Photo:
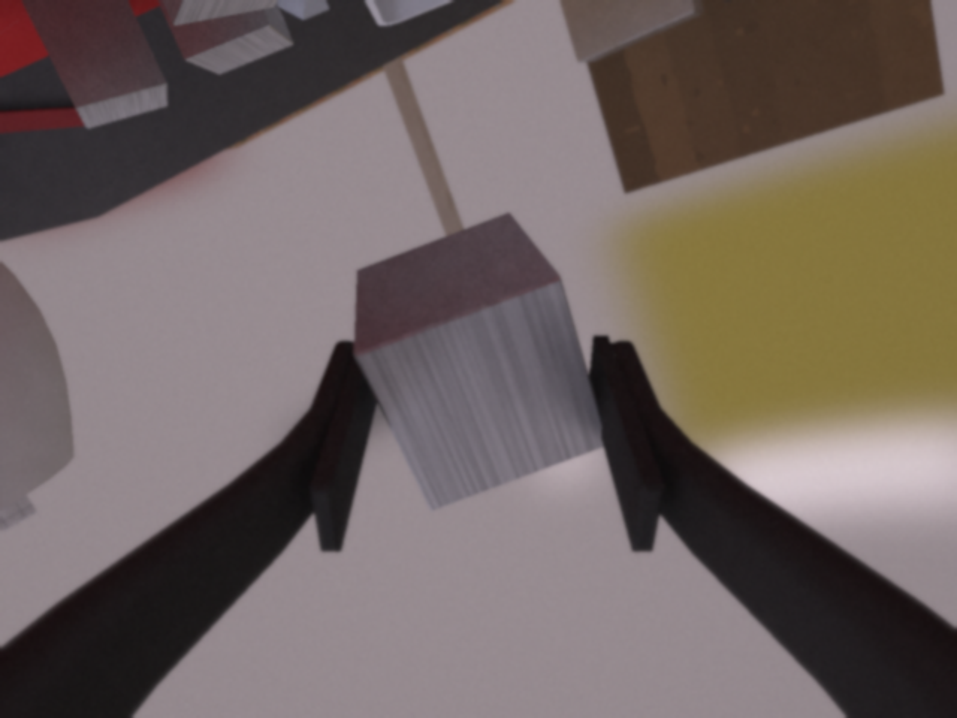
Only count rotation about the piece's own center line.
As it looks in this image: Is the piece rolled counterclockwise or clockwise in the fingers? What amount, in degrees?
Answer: Counterclockwise, 19°

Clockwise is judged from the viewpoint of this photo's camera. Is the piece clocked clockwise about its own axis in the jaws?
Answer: No
